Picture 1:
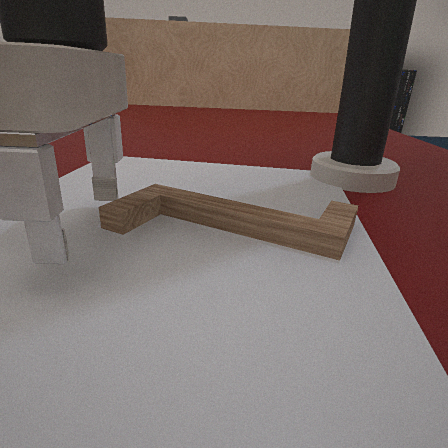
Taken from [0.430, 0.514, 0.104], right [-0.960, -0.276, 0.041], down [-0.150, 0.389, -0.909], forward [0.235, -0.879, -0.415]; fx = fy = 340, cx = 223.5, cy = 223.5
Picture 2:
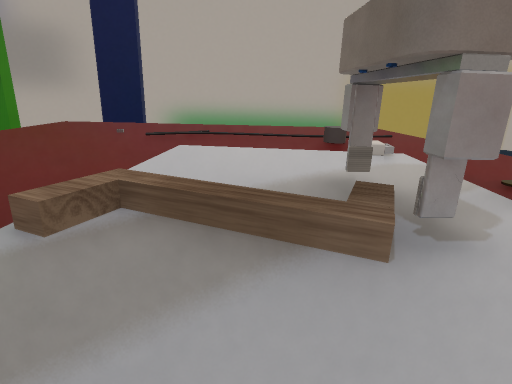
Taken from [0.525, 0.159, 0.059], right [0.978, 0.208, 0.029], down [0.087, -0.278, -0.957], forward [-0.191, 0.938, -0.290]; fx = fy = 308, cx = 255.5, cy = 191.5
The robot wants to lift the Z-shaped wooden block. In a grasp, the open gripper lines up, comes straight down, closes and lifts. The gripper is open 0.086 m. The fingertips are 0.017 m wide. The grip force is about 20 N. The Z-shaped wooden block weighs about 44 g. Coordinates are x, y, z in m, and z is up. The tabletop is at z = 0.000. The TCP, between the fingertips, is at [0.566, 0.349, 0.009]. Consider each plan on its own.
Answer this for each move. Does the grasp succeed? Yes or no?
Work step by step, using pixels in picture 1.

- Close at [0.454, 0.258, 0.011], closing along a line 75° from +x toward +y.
Open fingertips: [254, 216] and [297, 185]
Their height above the table: 0.011 m
Way in: a finger hits the Z-shaped wooden block at [265, 214].
Answer: No

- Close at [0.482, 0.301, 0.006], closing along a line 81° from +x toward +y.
Open fingertips: [200, 245] and [251, 202]
Their height above the table: 0.006 m
Way in: clear.
The fingers overlap it by 0.010 m from their tips.
Width at the pads: 0.020 m
Once gripped, the pads press on it head-on.
Weight: about 44 g
Center of mass: [234, 216], 0.001 m horizontally from the middle of where it's gripped
The pads can hold that.
Answer: Yes

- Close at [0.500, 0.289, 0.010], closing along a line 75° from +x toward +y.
Open fingertips: [175, 226] and [239, 191]
Their height above the table: 0.010 m
Way in: clear.
The fingers overlap it by 0.006 m from their tips.
Width at the pads: 0.020 m
Once gripped, the pads press on it head-on.
Weight: about 44 g
Center of mass: [234, 216], 0.021 m horizontally from the middle of where it's gripped
The pads can hold that.
Answer: Yes
